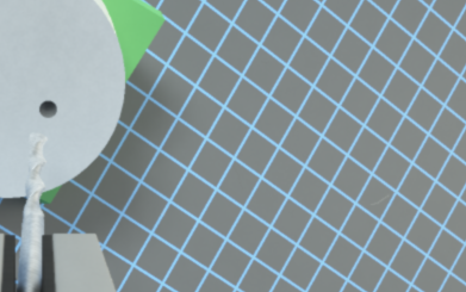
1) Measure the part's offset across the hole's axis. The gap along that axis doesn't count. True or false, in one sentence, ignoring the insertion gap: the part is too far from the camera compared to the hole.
True, it is too far from the camera.
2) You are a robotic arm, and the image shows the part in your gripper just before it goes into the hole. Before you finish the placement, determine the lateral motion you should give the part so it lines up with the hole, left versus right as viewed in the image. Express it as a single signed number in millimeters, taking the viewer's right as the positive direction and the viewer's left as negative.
+2.4 mm
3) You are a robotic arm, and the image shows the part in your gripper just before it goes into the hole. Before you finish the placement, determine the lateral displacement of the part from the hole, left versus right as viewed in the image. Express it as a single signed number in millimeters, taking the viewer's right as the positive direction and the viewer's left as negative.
-2.4 mm
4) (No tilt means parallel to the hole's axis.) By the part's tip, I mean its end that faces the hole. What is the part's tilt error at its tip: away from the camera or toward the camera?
The tip is off by 5.3° toward the camera.
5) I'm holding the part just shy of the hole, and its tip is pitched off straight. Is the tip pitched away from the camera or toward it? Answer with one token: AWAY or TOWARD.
TOWARD
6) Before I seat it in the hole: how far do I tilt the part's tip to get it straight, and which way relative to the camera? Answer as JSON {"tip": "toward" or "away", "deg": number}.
{"tip": "away", "deg": 5.3}
